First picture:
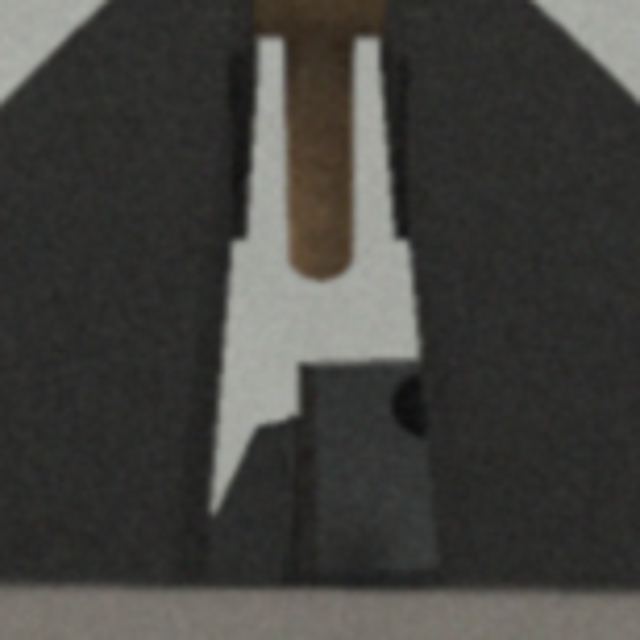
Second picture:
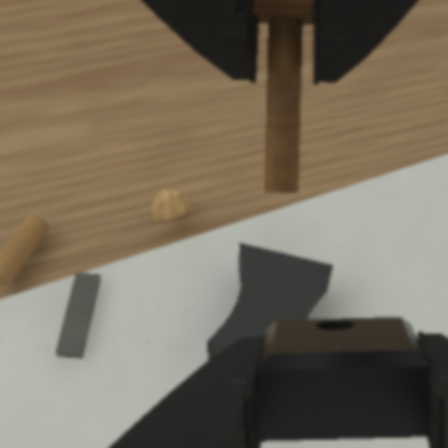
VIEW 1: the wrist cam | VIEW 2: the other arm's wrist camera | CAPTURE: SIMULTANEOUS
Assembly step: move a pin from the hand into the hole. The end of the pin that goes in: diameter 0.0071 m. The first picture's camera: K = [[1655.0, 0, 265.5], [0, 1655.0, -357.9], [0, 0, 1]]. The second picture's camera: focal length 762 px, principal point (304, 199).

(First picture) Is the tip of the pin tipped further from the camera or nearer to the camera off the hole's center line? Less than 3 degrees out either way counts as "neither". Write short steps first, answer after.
If it were straight, the pin would be seen about 38° from end-on
It's seen about 40° from end-on
Its back end leans 40 - 38 = 2° further from the camera, so its tip points nearer to the camera
=> neither
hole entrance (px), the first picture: (426, 404)
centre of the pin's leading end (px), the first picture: (320, 253)
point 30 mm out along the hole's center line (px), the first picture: (417, 230)
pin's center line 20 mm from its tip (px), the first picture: (319, 114)
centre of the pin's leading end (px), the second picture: (281, 191)
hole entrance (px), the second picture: (335, 325)
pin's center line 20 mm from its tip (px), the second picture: (283, 93)
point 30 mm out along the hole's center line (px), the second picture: (330, 183)
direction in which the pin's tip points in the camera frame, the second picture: [-0.03, 1.00, 0.07]
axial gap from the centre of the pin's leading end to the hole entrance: 28.7 mm
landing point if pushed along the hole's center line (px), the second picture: (286, 328)
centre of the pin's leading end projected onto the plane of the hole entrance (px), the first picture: (337, 418)
